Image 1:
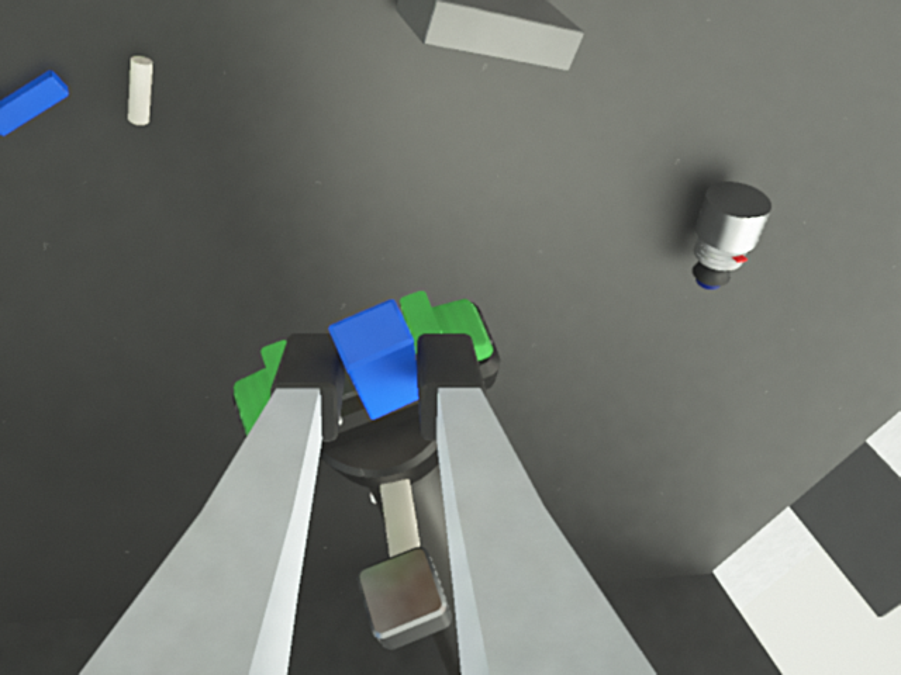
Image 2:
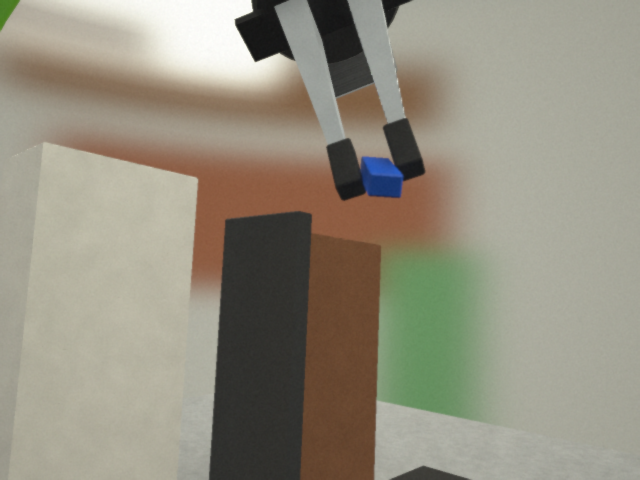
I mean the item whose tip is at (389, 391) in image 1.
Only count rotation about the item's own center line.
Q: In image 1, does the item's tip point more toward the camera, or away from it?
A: Away

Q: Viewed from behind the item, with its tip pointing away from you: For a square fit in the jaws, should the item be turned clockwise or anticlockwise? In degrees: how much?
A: 24° clockwise
